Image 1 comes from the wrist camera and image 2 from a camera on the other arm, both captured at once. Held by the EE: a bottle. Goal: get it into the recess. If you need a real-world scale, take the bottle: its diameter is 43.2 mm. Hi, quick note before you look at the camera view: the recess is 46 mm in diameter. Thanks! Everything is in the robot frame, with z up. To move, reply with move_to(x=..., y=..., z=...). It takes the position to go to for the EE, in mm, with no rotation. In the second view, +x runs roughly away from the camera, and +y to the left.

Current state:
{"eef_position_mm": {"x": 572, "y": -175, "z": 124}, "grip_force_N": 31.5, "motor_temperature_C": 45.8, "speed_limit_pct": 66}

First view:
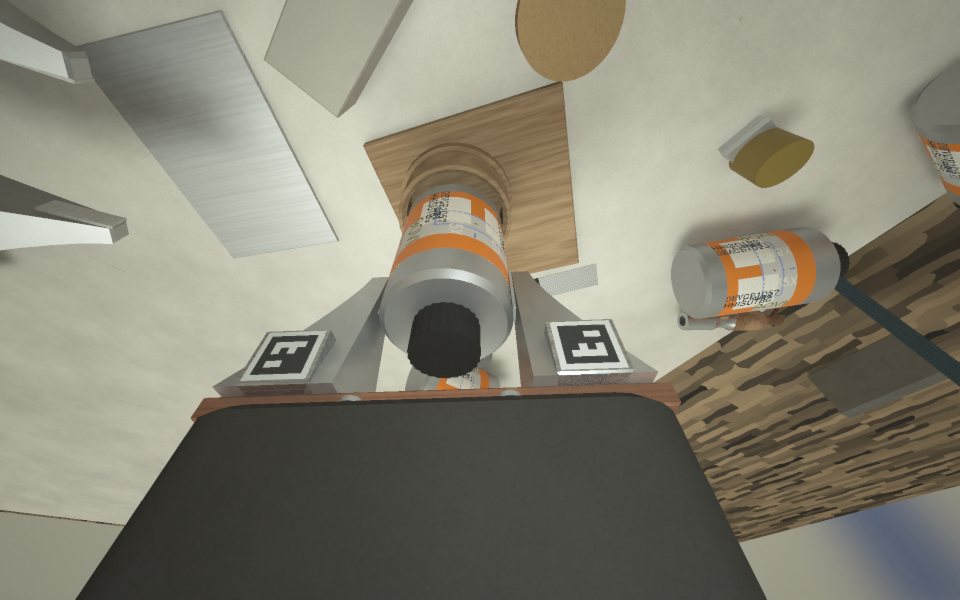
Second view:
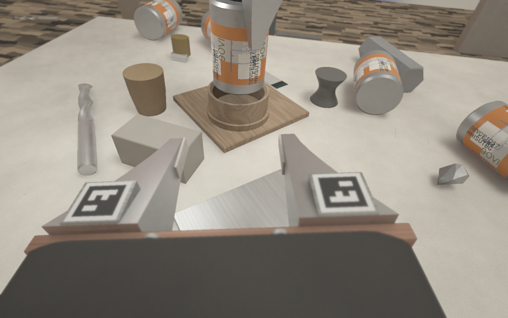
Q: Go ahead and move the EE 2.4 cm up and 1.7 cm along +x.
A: move_to(x=589, y=-175, z=148)
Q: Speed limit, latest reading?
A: 66%
